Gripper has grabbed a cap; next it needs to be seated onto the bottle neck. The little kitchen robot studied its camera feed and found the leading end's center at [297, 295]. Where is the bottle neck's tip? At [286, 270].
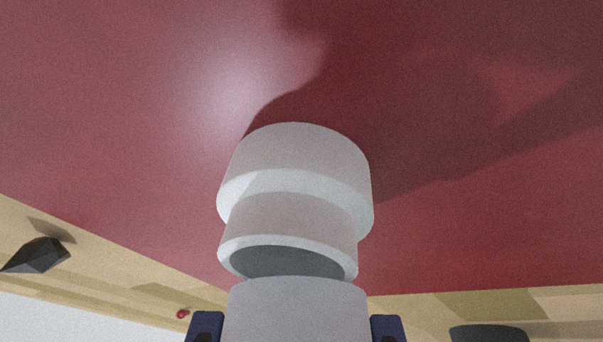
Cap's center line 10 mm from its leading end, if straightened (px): [294, 328]
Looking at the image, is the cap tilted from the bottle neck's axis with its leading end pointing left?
Yes
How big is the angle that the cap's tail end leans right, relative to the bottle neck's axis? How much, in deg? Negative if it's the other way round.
4.7
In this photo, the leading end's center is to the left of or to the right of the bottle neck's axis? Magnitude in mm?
Right, 4.8 mm
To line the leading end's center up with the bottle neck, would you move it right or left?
Left
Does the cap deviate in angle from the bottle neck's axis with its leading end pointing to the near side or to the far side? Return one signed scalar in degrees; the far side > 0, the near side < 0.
-1.2
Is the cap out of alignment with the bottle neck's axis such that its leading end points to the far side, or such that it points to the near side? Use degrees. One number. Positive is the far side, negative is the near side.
-1.2
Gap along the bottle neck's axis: 2.1 mm
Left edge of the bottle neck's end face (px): [220, 261]
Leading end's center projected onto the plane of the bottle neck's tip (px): [298, 289]
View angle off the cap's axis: 77.0°
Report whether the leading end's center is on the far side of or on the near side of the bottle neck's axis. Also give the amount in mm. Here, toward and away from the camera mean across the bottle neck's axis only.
Far side, 18.1 mm
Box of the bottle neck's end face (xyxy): [219, 239, 355, 291]
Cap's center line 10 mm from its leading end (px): [296, 328]
